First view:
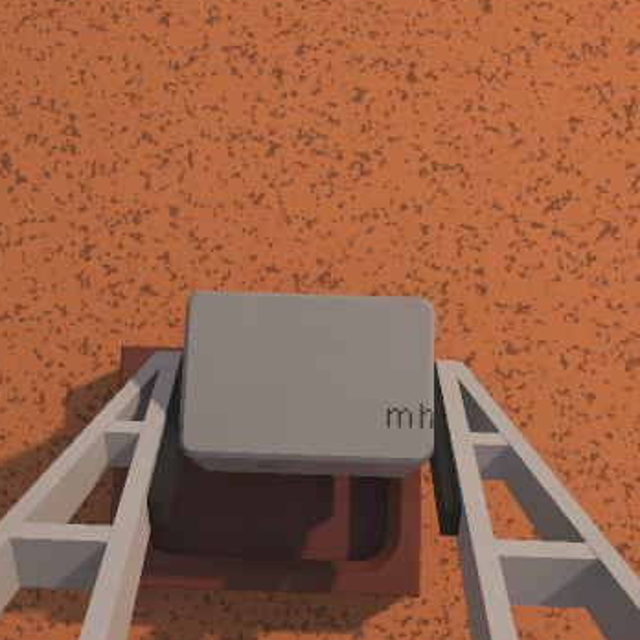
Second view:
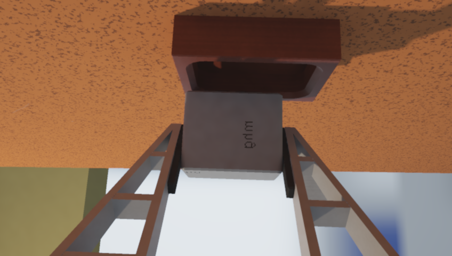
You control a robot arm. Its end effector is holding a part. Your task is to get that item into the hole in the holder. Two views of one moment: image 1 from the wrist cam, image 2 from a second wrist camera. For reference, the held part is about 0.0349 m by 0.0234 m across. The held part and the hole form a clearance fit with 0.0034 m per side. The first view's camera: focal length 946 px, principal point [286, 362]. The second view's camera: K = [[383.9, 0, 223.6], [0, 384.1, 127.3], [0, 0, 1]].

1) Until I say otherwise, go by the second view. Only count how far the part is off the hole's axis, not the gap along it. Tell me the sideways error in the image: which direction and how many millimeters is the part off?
Left, 6.7 mm

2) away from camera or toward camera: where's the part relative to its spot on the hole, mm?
away from camera, 10.4 mm

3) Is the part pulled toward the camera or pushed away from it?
pushed

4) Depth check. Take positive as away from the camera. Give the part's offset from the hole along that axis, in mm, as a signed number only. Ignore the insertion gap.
+10.4
